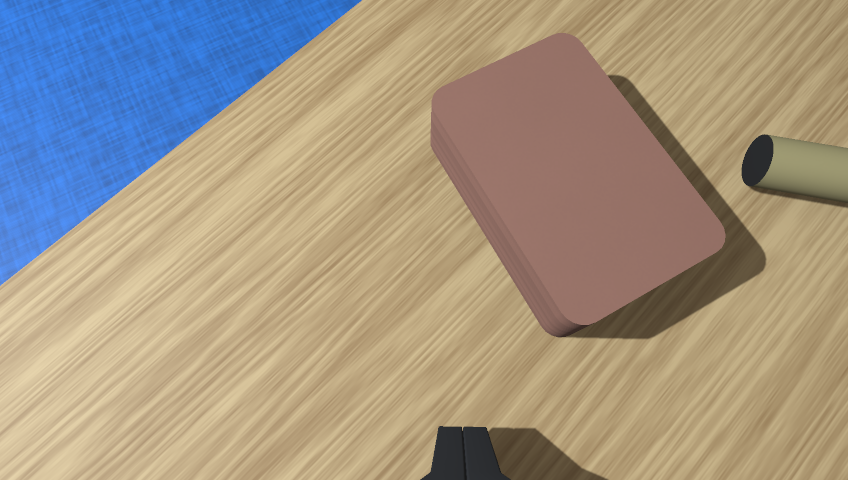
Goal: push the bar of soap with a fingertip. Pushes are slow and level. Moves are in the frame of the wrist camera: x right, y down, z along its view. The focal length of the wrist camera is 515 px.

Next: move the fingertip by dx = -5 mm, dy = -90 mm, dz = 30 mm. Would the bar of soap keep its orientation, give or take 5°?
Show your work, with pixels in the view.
The push goes from (460, 454) to (439, 126).
In the view, it goes mostly up.
The center of mass is at (561, 182). Projected to the push's height, it's at (558, 186).
The push's line passes left of the center of mass.
Pushing up, left of the center of mass, turns it clockwise.
Answer: No

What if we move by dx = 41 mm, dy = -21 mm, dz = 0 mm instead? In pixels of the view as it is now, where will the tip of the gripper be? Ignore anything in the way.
(622, 373)
